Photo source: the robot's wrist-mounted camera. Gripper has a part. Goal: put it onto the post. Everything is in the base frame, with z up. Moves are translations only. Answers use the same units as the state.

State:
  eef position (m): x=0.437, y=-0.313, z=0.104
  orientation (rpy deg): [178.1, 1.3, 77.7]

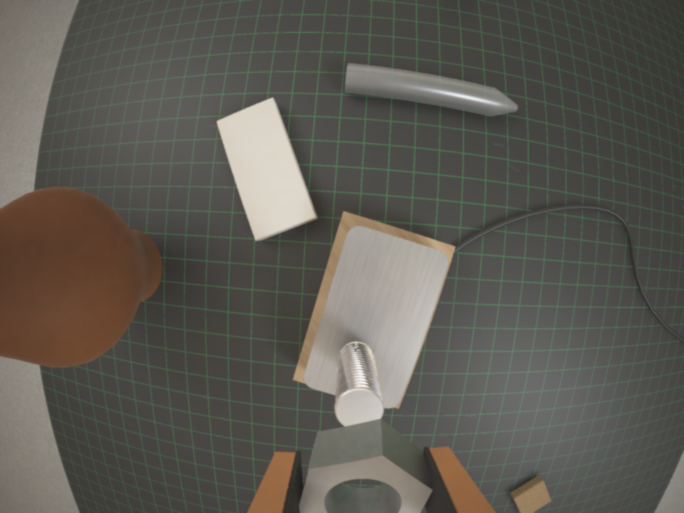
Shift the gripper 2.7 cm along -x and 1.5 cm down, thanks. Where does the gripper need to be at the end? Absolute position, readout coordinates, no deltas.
x=0.410, y=-0.313, z=0.089
